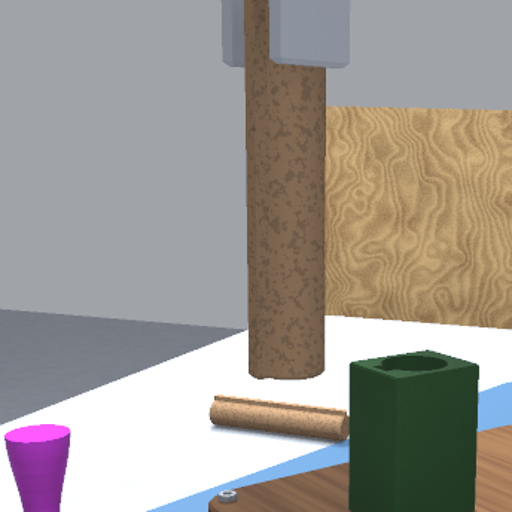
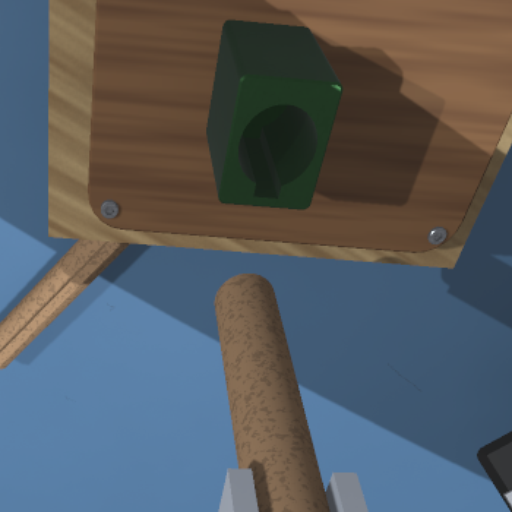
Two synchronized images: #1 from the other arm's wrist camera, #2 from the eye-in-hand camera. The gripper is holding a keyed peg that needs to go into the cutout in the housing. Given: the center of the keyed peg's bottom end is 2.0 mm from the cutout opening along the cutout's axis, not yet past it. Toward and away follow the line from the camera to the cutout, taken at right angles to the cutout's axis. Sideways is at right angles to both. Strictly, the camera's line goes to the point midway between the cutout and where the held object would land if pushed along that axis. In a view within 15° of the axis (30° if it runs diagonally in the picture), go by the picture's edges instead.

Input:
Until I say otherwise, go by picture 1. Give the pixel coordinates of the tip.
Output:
(291, 373)
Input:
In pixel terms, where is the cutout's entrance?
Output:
(414, 363)
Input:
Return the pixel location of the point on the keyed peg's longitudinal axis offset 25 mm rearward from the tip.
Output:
(291, 245)
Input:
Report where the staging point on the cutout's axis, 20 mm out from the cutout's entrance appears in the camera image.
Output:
(416, 271)
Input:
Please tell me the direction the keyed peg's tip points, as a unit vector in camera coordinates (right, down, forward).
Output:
[-0.03, 0.98, 0.18]
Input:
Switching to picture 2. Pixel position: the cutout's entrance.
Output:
(277, 147)
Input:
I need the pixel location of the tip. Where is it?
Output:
(244, 299)
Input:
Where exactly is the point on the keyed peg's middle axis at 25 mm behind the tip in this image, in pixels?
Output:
(258, 369)
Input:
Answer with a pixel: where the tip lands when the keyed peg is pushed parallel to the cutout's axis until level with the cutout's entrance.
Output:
(243, 294)
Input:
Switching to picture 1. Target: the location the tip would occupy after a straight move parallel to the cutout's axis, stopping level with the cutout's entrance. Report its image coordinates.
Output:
(292, 383)
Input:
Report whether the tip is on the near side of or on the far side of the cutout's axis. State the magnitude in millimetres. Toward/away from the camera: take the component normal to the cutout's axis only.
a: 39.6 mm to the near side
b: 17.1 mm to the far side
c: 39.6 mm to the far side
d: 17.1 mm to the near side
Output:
d
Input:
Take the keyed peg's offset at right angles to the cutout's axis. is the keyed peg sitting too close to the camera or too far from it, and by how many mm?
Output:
too close to the camera, 17.1 mm
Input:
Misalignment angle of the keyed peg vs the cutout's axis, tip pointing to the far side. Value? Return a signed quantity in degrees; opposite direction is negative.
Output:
0.0
